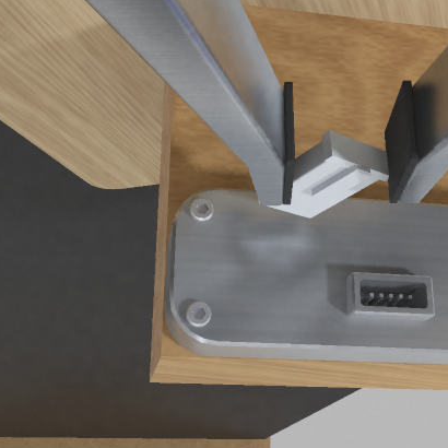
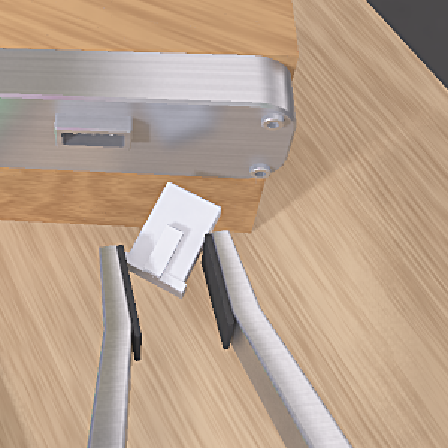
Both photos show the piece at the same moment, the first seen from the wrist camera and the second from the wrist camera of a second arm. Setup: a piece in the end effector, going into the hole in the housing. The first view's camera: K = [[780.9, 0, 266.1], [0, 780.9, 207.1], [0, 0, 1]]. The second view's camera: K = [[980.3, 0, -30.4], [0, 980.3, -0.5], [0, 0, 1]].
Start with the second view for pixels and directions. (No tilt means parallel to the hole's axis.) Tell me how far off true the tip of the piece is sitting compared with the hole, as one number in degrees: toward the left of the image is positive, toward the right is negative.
-27°
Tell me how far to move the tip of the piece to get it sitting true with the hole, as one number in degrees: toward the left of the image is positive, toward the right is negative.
27°
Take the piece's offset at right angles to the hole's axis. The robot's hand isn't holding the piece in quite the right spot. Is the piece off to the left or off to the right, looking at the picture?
It's off to the right.
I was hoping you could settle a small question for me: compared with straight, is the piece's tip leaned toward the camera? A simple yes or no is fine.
Yes
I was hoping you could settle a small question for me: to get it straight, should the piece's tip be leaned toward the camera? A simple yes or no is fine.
No
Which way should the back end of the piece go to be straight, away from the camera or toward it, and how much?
Toward the camera, 6 degrees.
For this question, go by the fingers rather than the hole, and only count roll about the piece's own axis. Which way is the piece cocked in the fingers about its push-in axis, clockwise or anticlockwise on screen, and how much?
anticlockwise, 3°
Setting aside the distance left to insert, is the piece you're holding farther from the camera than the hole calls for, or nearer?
Farther
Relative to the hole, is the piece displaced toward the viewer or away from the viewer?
Away from the viewer
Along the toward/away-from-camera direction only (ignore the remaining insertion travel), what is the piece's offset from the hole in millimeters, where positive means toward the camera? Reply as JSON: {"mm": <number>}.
{"mm": -17}
